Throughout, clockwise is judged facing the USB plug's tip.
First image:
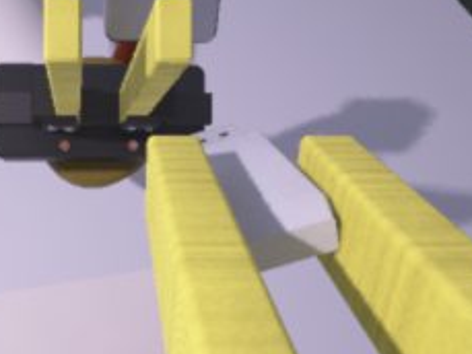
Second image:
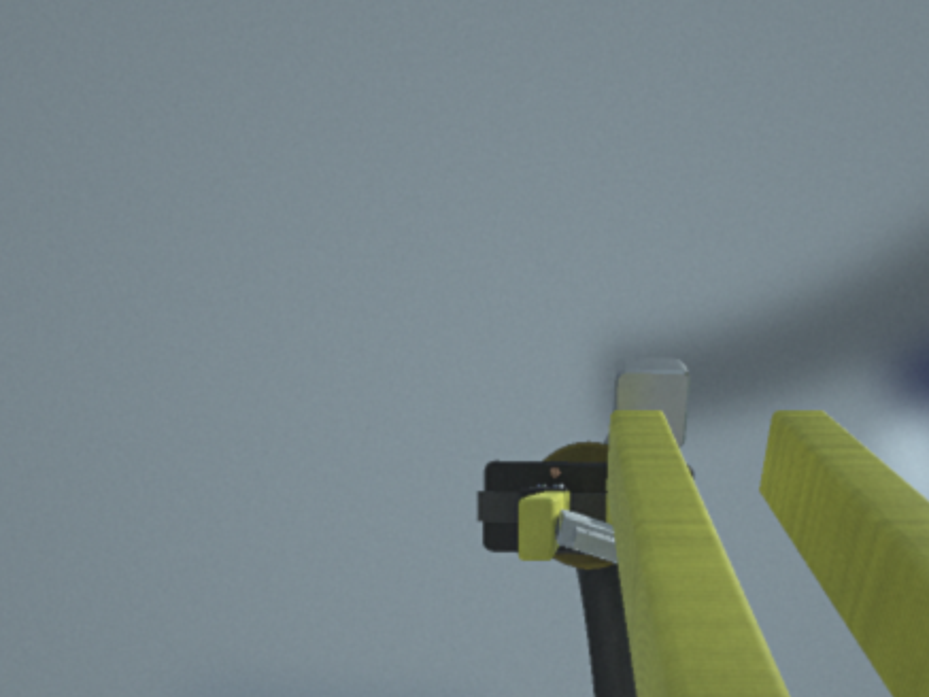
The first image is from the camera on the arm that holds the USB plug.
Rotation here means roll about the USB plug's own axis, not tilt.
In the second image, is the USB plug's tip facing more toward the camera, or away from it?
toward
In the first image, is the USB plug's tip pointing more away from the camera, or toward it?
away
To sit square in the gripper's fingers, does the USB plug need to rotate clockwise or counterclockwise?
counterclockwise
